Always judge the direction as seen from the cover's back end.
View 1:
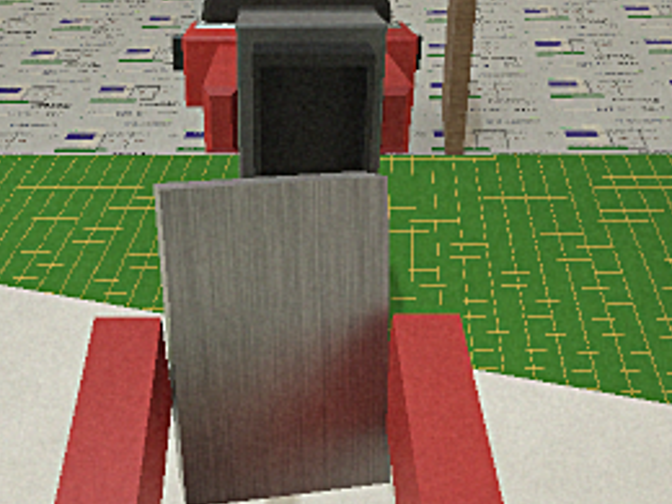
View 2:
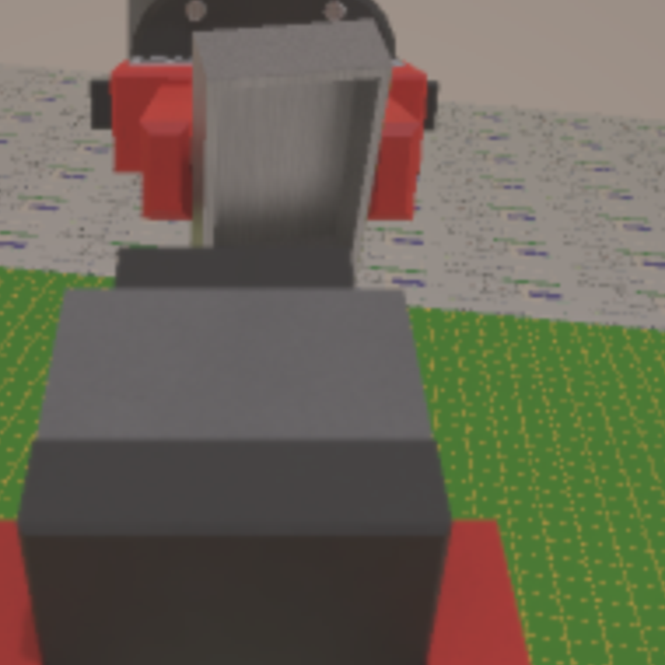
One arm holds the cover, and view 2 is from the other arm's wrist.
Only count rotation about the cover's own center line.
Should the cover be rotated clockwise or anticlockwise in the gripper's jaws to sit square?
clockwise
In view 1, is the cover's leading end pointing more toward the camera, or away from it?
away
